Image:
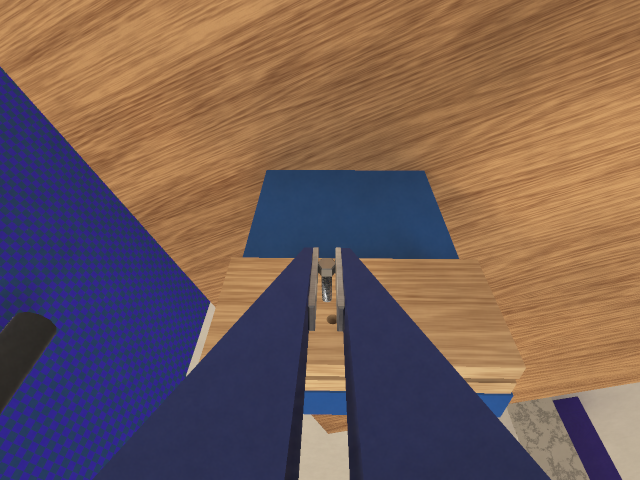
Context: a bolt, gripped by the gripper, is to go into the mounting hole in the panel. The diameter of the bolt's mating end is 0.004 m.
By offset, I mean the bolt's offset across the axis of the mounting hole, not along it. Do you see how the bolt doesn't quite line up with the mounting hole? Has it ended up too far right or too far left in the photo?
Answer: It's ended up too far left.
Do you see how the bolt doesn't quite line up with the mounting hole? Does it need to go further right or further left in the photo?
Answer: It needs to go further right.
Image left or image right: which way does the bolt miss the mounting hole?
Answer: Image left
